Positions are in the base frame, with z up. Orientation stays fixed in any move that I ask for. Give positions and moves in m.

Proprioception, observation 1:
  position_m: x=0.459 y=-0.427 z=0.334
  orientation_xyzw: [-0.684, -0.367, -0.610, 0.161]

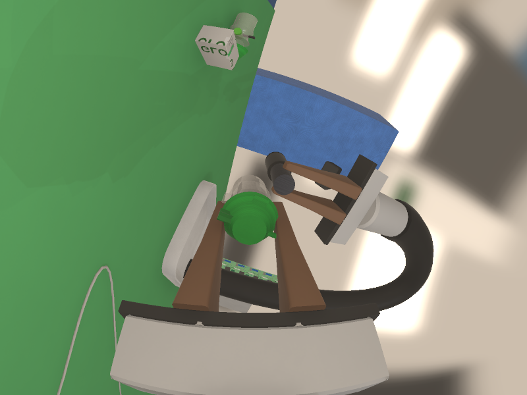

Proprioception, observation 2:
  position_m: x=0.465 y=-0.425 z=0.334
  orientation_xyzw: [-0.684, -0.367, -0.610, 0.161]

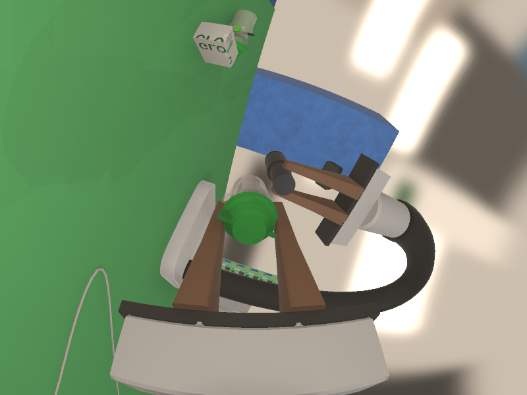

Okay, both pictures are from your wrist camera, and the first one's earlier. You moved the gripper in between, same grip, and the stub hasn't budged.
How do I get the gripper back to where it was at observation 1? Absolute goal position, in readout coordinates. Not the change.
x=0.459 y=-0.427 z=0.334
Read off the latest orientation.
[-0.684, -0.367, -0.610, 0.161]
